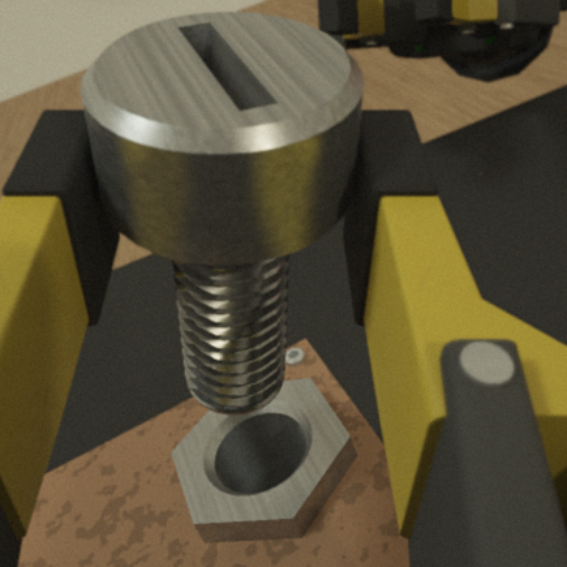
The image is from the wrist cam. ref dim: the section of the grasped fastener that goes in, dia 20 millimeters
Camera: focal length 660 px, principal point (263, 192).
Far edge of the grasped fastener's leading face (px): (222, 339)
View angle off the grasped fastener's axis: 37 degrees
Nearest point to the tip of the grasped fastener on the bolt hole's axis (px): (218, 361)
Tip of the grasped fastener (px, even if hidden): (235, 374)
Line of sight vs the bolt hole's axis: 45 degrees
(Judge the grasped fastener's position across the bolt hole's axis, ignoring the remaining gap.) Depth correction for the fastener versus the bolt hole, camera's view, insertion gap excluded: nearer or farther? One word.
farther
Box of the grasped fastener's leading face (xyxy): [189, 337, 281, 414]
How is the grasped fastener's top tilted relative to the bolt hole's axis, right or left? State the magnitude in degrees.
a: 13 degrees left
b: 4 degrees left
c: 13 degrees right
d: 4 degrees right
c
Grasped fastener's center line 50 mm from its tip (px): (227, 165)
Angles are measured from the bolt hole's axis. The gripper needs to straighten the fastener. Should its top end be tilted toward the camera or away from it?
away
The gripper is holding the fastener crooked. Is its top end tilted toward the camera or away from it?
toward
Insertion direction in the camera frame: [0.31, 0.84, 0.44]
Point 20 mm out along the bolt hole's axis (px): (226, 379)
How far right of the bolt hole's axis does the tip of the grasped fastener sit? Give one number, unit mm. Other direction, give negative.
2.0
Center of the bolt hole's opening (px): (257, 444)
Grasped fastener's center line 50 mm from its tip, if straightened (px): (135, 152)
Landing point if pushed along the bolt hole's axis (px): (274, 459)
